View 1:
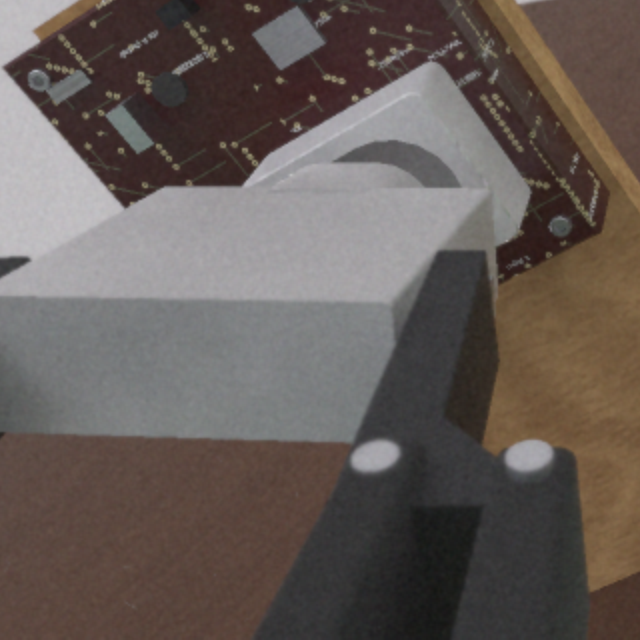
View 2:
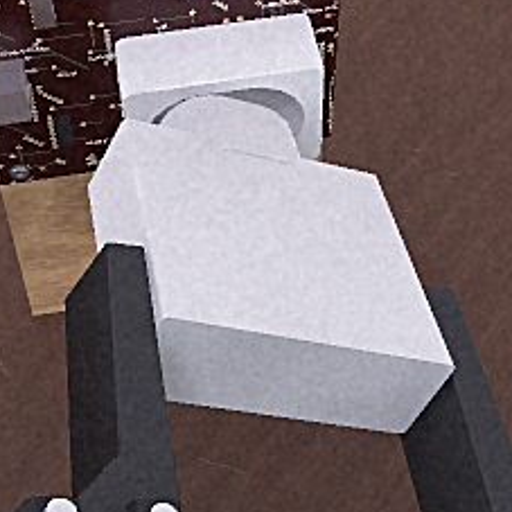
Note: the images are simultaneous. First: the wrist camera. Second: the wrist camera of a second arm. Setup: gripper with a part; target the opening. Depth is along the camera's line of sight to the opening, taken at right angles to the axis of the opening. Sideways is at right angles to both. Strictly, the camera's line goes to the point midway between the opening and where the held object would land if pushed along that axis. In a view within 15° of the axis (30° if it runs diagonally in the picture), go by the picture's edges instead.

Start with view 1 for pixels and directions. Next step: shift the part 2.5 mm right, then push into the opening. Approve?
Not yet. Tilt the part's back end 8° right and 6° to the far side, pivoting on its leading end. Twist it 29° counterclockwise, as seen from its back end. Then make that move, and push it straight in.
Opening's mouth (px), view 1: [376, 214]
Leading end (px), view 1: [358, 217]
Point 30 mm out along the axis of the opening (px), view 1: [323, 308]
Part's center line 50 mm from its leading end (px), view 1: [220, 336]
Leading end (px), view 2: [222, 136]
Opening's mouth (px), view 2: [225, 129]
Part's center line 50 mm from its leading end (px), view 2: [278, 332]
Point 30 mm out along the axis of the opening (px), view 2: [252, 255]
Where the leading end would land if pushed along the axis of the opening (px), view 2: [219, 123]
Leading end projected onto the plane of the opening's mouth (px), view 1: [364, 208]
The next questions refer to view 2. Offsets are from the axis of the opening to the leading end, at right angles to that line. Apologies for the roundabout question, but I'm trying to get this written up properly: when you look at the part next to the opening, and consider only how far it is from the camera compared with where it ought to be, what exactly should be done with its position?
Move it farther from the camera
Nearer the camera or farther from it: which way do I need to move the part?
Farther from it.
